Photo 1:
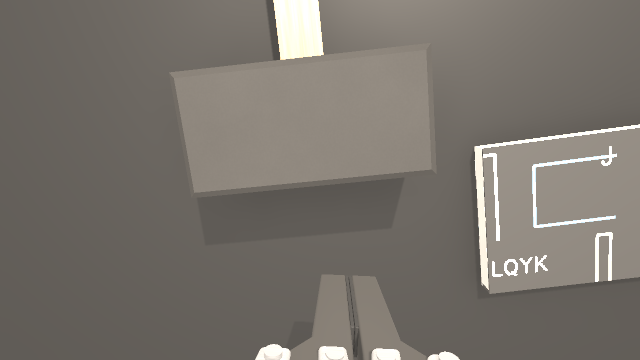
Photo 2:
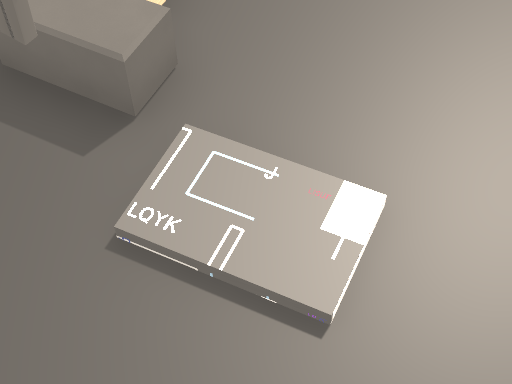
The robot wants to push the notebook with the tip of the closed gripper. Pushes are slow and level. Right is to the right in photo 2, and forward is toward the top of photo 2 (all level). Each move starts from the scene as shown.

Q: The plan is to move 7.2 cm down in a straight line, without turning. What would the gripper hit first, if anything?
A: Nothing

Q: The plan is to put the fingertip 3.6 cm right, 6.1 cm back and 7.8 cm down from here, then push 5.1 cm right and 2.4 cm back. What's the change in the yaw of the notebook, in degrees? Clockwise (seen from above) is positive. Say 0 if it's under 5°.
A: -11

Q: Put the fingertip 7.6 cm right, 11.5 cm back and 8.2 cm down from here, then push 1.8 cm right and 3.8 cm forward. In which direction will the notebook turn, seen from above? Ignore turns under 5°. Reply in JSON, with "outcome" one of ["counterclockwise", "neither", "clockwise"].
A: {"outcome": "clockwise"}

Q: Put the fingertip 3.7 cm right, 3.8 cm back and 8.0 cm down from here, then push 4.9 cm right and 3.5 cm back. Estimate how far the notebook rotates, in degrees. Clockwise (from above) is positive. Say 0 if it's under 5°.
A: -8

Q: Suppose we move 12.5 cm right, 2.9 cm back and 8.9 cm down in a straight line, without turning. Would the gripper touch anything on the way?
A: Yes.

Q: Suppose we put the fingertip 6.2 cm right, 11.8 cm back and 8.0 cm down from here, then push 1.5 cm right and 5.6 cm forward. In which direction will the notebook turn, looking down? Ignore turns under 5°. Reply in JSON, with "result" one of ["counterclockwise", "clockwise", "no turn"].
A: {"result": "clockwise"}
